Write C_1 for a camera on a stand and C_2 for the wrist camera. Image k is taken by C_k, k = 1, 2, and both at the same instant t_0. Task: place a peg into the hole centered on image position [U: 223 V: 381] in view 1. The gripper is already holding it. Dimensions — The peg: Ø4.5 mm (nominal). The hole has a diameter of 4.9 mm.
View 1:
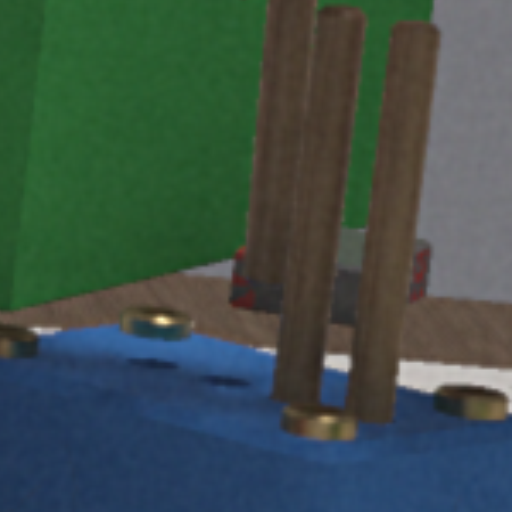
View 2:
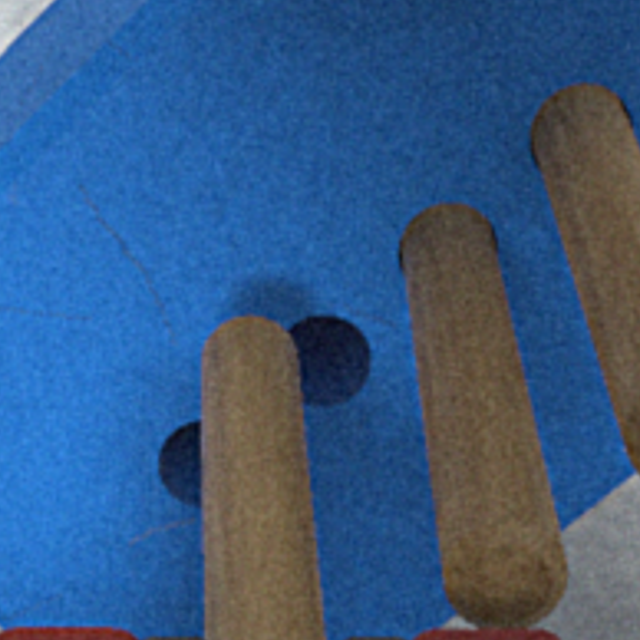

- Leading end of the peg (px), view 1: (266,284)
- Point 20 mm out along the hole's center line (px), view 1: (249,168)
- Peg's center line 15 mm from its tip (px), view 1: (280,125)
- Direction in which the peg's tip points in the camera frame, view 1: [-0.05, 0.98, 0.21]
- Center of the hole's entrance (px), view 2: (323,361)
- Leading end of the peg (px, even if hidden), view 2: (248,356)
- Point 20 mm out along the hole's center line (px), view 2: (329,532)
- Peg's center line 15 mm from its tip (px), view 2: (257,502)
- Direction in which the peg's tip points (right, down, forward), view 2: [0.00, -0.59, 0.80]
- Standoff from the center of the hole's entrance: 9 mm
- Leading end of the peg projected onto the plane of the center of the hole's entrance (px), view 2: (250,291)
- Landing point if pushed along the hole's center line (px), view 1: (255,376)

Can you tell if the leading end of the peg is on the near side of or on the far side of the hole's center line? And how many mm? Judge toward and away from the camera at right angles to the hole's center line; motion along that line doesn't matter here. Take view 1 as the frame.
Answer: 4 mm to the far side

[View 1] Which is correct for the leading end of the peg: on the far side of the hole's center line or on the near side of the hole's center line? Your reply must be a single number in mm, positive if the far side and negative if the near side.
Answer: 4

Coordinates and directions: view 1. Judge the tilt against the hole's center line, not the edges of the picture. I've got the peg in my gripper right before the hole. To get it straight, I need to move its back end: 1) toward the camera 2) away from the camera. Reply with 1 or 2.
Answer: 2

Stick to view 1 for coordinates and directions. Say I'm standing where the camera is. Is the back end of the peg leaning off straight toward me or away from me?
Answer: Toward

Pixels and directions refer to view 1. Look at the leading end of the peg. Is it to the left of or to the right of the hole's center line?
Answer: Right

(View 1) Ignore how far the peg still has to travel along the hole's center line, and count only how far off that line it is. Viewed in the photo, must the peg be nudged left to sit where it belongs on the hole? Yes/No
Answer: Yes

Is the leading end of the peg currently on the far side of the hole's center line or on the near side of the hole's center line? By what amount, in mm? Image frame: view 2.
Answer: 4 mm to the near side

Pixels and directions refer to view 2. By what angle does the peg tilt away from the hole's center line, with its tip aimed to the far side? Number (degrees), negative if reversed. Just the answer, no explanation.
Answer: -2

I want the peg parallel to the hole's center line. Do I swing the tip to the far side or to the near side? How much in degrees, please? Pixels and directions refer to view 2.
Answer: 2° to the far side
